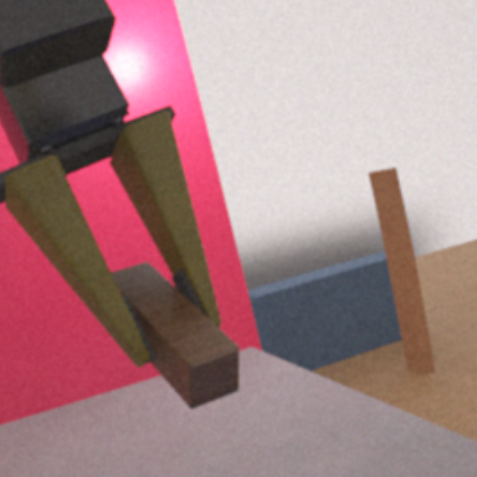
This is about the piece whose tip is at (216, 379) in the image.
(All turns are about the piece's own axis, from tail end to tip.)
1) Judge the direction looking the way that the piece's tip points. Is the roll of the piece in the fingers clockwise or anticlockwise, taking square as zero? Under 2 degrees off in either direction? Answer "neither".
anticlockwise
